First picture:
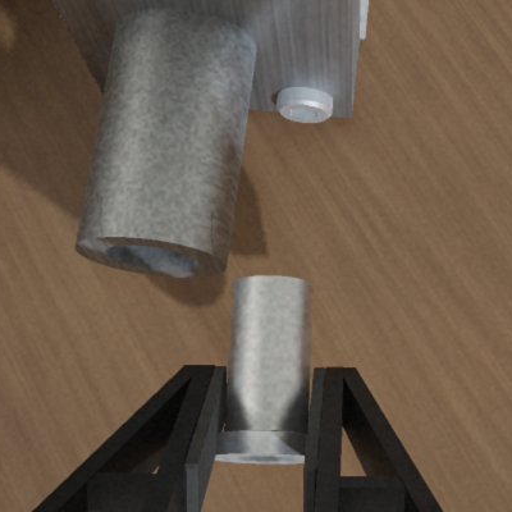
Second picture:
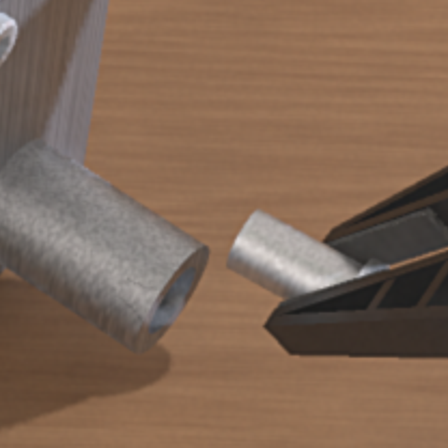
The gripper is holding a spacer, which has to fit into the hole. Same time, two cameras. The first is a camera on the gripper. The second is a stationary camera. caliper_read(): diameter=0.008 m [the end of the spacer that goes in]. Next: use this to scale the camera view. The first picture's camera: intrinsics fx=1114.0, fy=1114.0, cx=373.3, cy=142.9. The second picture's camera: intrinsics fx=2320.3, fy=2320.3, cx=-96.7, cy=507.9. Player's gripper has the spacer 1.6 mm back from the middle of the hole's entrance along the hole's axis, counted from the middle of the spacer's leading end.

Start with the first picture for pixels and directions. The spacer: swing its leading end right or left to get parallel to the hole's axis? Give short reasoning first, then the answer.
Leading end at [272, 285]
10 mm back along its center line: [268, 386]
If it were straight, that would be at [260, 386]
The difference has a component of 7.6 px right
At about 10.33 px/mm, that's 7.6 / 10.33 = 0.7 mm
Its back end leans asin(0.7 / 10) = 4° that way, so its leading end points left
Final answer: Right
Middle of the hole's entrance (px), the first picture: [151, 258]
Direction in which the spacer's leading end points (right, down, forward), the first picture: [0.01, -0.93, 0.36]
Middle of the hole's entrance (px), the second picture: [172, 300]
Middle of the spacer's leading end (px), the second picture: [243, 238]
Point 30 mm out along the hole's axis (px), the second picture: [385, 439]
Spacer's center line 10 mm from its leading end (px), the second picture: [315, 278]
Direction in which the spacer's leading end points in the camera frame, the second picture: [-0.83, -0.50, 0.24]
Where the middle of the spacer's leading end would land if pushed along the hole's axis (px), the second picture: [232, 231]
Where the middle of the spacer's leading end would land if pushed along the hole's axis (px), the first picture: [274, 269]

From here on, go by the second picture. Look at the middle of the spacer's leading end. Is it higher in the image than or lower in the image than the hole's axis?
Higher

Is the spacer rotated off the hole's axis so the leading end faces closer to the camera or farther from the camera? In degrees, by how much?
2° closer
